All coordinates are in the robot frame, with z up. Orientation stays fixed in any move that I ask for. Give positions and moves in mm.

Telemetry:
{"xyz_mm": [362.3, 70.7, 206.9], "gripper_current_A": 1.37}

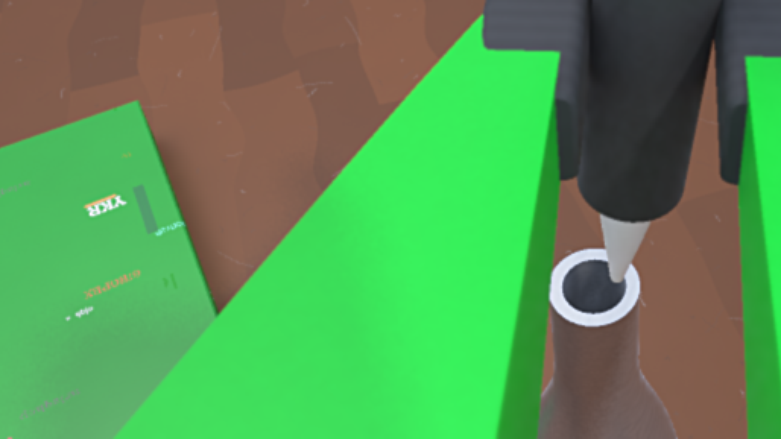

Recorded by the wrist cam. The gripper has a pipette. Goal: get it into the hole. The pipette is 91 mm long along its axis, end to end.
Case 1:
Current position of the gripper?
[362.3, 70.7, 206.9]

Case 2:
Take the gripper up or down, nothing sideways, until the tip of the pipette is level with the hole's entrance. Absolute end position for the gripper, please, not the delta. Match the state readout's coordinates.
[362.3, 70.7, 192.4]
